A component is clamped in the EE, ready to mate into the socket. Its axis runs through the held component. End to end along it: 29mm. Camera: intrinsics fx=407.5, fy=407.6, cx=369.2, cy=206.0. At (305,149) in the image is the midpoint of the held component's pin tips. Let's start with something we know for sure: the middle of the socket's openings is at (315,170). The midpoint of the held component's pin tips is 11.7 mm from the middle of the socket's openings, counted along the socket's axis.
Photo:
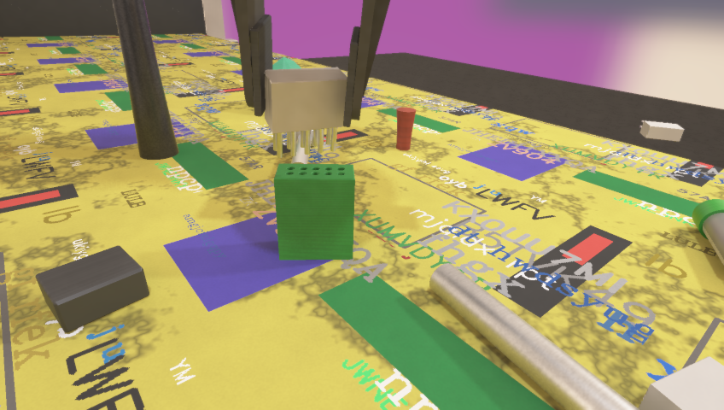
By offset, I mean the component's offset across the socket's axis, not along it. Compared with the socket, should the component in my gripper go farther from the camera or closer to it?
It should go farther from the camera.
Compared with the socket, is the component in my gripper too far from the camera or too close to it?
It's too close to the camera.
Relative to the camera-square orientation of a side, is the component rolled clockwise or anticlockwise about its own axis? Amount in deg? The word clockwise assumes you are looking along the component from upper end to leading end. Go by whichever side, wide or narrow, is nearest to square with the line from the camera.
anticlockwise, 18 degrees
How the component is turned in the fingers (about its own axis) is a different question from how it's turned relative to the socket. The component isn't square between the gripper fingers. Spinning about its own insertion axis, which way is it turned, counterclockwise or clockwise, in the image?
counterclockwise
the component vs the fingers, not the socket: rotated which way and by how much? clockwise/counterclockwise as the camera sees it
counterclockwise, 26°
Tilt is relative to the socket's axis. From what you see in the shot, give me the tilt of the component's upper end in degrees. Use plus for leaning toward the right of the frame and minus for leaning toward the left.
3°
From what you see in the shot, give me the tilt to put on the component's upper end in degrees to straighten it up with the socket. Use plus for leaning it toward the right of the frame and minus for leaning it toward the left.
-3°
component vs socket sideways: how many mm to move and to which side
4 mm, right
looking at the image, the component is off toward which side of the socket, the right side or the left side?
the left side
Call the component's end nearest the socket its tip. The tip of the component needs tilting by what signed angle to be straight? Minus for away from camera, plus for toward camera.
+11°
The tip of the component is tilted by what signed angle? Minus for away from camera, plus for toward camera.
-11°
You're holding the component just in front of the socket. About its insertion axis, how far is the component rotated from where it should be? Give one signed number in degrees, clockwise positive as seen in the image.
-21°
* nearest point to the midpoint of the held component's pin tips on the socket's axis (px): (315,143)
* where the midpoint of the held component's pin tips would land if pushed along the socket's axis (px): (305,178)
